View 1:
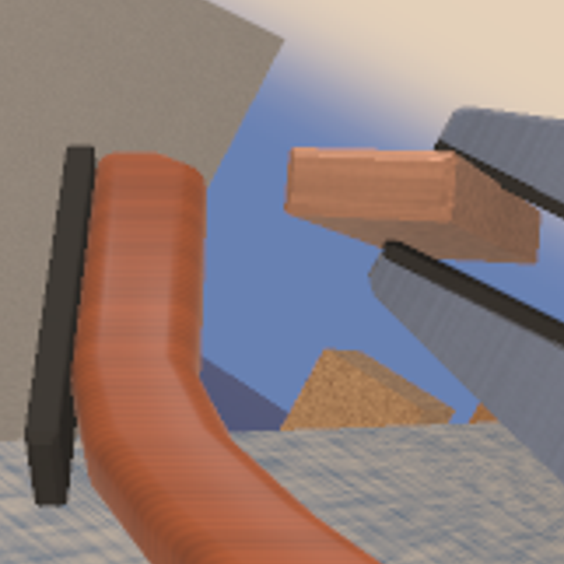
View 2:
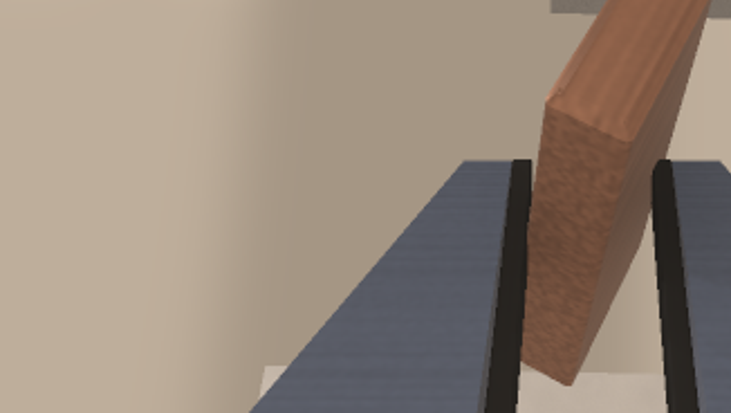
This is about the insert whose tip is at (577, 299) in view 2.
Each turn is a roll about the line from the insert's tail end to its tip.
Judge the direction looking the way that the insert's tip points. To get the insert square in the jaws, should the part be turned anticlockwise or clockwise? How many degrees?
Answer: Anticlockwise, 25.7 deg
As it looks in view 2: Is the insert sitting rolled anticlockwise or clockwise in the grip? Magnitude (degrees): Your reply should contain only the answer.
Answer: Clockwise, 25.7 deg
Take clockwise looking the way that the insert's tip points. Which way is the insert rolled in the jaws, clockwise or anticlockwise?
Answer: Clockwise
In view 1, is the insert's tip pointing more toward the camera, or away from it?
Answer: Toward
